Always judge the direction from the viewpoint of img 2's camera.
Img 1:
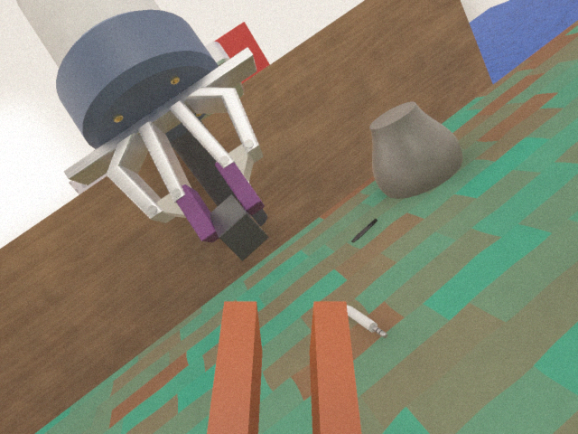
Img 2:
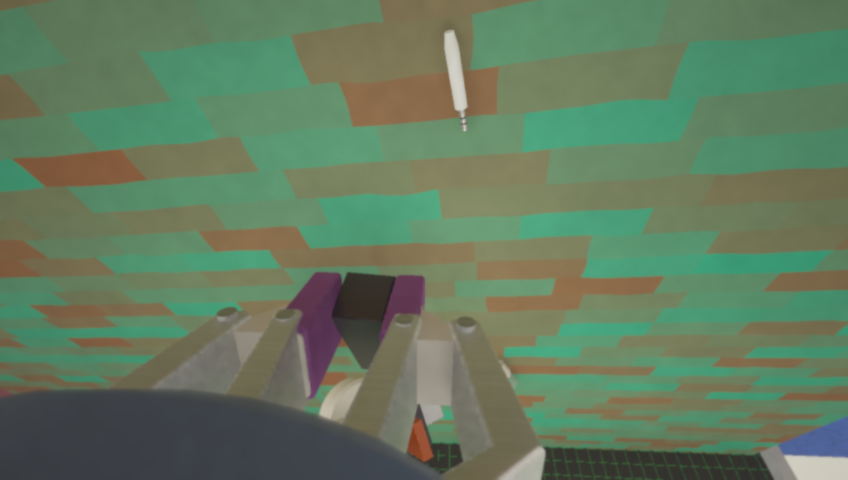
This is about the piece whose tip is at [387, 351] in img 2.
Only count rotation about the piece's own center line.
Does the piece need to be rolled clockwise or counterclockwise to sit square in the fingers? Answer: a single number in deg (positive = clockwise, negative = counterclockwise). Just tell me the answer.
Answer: -6.4

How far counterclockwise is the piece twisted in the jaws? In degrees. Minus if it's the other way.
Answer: -6.4
